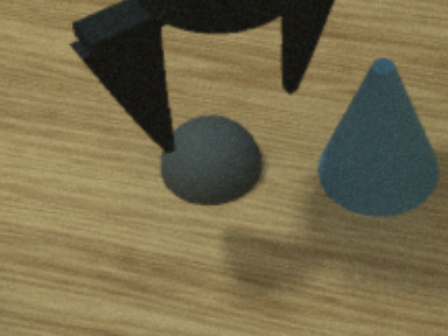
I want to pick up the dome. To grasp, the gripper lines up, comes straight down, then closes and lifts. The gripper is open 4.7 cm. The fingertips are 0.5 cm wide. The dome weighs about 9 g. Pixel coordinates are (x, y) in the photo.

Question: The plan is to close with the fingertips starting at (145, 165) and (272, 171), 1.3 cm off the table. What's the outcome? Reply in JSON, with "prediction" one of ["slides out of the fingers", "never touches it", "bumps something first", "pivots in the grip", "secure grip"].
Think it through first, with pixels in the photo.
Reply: Way in: clear.
The fingers overlap it by 0.3 cm from their tips.
They meet a corner or a slope.
That's too steep for friction to hold.
Answer: {"prediction": "slides out of the fingers"}
